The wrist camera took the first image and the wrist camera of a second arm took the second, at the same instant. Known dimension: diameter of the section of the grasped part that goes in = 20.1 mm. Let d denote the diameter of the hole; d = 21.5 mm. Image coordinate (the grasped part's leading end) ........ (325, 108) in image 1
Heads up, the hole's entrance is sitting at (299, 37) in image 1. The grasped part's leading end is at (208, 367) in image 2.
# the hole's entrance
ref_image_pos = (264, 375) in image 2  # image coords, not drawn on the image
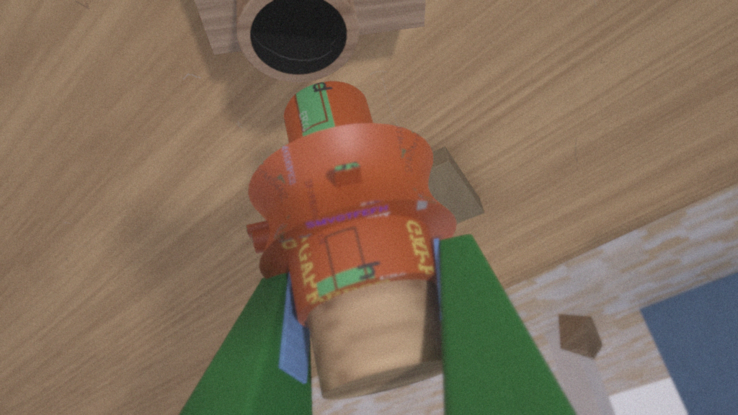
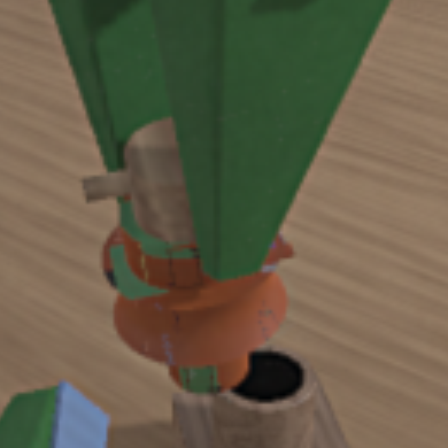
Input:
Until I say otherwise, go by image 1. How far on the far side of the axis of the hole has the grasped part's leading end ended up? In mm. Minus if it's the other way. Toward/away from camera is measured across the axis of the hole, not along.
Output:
15.0

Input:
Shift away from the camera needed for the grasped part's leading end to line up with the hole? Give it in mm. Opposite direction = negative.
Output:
-15.0

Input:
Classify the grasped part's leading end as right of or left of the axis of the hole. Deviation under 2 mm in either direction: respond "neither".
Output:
Right

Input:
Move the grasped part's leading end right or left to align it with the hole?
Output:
Left

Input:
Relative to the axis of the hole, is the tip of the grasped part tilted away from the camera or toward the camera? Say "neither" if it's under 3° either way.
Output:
Toward

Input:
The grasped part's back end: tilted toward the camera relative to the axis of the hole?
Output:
No
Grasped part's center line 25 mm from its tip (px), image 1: (347, 198)
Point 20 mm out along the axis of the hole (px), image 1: (306, 100)
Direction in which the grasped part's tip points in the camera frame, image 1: [-0.23, -0.86, 0.45]
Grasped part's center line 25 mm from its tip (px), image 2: (197, 290)
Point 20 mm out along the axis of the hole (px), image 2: (266, 312)
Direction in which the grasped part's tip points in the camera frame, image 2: [0.04, 0.79, 0.62]
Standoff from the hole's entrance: 7.9 mm
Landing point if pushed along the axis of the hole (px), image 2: (209, 391)
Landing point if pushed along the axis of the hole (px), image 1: (321, 85)

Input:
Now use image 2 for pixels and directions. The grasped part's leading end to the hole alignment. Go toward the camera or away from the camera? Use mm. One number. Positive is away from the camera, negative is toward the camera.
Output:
6.6

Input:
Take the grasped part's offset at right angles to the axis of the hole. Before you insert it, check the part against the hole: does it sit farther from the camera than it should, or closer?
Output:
Closer

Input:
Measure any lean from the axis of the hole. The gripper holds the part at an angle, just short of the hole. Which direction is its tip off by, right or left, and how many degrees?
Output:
Right, 5 degrees

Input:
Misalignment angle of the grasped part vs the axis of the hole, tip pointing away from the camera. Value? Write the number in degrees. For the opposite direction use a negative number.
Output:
6

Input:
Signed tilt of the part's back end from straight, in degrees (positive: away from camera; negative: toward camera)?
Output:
-6°
